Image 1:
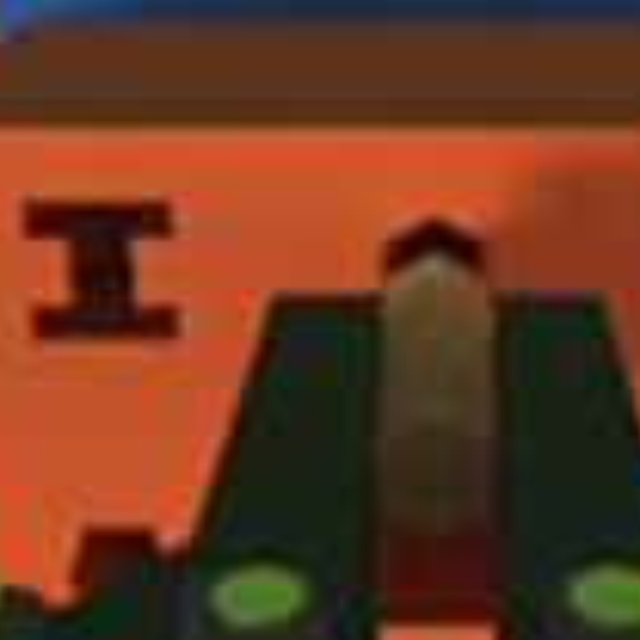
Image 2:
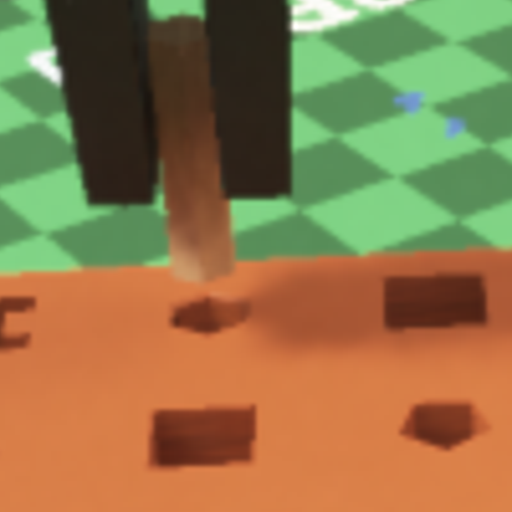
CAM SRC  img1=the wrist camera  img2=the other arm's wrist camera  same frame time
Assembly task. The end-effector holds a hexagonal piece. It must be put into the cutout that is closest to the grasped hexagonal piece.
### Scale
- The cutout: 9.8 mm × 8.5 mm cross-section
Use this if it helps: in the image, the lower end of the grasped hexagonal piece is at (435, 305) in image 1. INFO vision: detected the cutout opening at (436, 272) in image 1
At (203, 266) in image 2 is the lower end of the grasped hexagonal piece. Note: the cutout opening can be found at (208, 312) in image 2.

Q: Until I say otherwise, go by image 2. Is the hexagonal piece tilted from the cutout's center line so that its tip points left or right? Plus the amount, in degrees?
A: 0.2° left
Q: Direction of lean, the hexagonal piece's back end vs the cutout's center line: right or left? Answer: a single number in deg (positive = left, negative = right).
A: -0.2
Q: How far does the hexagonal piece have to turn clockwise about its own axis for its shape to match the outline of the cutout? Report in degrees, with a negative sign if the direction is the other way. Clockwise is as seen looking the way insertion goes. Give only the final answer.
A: 0.0
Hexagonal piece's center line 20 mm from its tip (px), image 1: (436, 406)
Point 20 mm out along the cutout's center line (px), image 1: (435, 364)
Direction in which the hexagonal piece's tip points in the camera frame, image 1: [0.00, -0.35, 0.94]
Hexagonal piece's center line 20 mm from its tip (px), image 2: (189, 119)
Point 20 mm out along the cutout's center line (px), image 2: (194, 169)
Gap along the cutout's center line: 6.8 mm
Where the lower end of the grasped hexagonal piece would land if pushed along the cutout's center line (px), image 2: (208, 314)
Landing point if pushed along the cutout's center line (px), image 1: (435, 276)
